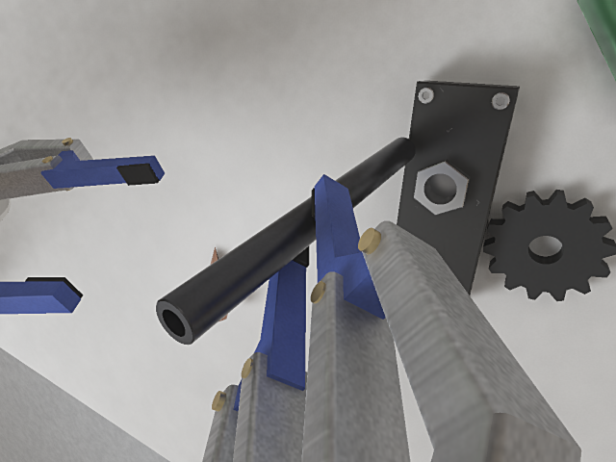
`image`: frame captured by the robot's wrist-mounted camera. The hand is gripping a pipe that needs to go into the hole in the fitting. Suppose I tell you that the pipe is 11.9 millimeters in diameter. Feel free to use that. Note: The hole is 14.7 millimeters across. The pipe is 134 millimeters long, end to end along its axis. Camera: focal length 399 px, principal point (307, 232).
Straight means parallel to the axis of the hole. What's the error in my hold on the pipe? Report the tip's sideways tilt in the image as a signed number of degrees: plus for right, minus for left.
5°
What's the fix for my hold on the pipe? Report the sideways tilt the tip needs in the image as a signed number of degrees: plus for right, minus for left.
-5°
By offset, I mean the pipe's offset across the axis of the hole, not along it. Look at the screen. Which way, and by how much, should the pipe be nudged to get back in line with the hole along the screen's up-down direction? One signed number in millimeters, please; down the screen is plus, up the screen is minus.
+16.7 mm
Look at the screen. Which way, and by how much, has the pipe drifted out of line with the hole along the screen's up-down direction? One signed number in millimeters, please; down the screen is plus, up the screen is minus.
-16.7 mm
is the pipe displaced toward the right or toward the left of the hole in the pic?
toward the left
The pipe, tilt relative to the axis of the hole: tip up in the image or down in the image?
up
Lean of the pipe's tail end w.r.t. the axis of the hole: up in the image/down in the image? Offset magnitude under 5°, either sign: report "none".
down
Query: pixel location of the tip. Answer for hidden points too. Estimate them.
(402, 150)
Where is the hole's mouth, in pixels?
(440, 189)
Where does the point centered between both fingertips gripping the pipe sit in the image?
(310, 214)
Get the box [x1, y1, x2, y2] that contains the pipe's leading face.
[390, 137, 415, 162]
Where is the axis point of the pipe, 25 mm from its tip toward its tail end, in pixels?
(380, 166)
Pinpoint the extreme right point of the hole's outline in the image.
(456, 191)
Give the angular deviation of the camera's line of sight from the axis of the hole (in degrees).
17
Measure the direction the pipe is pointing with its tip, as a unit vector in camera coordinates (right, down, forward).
[0.54, -0.43, 0.72]
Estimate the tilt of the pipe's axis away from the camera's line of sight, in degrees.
26
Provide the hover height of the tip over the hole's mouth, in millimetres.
2.1
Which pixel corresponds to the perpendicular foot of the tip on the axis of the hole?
(439, 190)
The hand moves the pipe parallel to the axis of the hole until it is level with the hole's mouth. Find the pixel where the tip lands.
(404, 149)
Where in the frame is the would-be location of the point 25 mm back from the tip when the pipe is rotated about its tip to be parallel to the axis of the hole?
(386, 160)
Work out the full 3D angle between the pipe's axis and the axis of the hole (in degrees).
9
